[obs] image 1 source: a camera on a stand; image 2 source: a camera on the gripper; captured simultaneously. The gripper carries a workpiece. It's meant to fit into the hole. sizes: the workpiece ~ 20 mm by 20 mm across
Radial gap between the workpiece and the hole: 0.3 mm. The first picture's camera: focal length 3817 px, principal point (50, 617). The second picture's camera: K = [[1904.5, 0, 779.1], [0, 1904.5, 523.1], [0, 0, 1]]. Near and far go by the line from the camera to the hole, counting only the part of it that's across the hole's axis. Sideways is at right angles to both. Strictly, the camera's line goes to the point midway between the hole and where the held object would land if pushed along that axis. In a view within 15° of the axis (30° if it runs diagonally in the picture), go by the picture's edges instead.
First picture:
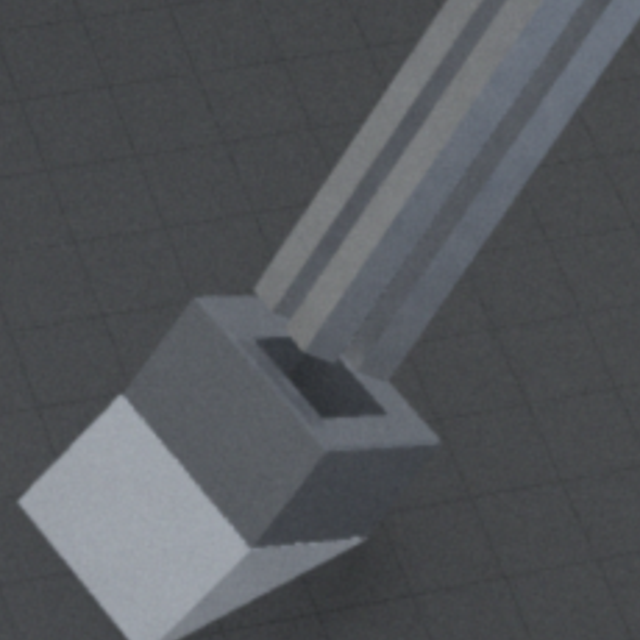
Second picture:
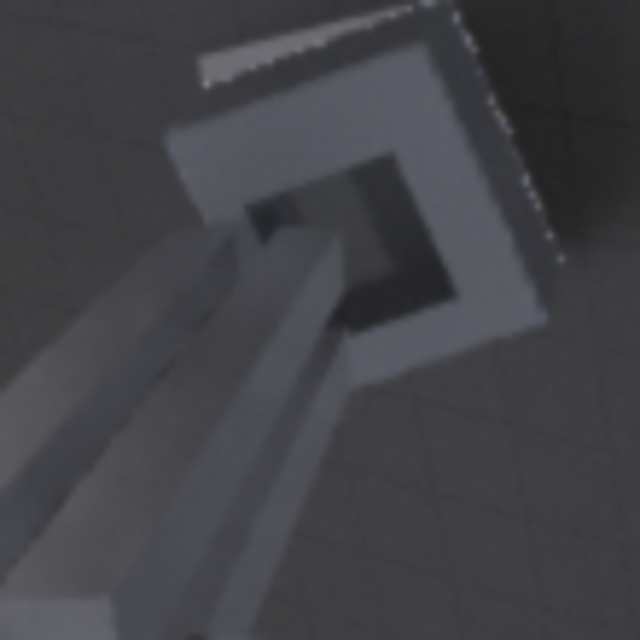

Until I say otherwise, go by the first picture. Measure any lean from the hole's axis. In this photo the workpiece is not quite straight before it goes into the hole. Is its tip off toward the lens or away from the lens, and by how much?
Toward the lens, 8°
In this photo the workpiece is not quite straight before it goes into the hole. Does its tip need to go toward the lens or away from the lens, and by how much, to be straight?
Away from the lens, 8°
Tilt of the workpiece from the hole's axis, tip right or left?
right
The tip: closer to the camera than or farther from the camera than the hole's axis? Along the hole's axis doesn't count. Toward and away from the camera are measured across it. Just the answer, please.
closer
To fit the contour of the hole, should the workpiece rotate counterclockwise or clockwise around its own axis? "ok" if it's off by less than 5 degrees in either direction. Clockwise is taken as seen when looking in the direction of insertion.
counterclockwise
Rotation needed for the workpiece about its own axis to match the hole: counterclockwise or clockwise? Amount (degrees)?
counterclockwise, 20 degrees
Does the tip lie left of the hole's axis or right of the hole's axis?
left
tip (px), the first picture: (320, 336)
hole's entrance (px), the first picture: (321, 376)
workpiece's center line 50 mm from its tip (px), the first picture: (481, 99)
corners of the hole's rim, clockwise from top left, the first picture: (252, 337), (320, 336), (389, 415), (321, 418)
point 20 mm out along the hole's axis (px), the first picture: (384, 293)
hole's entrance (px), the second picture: (352, 252)
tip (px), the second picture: (263, 309)
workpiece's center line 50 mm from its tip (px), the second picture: (185, 425)
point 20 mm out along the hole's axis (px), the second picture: (325, 309)
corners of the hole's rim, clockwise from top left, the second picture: (242, 206), (392, 151), (460, 297), (314, 349)
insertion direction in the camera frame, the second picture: [-0.04, -0.46, 0.89]
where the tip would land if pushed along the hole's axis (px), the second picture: (279, 280)
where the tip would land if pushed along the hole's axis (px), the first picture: (287, 378)
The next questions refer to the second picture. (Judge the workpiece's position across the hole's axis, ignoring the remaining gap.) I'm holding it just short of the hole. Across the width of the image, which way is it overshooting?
To the left.
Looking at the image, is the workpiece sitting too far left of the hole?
Yes
